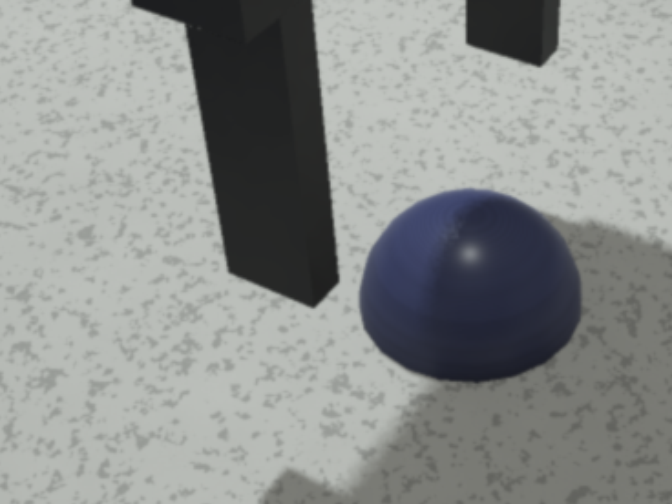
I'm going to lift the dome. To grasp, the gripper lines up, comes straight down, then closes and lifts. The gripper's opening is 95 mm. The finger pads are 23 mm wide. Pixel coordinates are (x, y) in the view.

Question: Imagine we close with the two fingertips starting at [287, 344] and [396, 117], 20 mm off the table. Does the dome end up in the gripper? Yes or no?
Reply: No
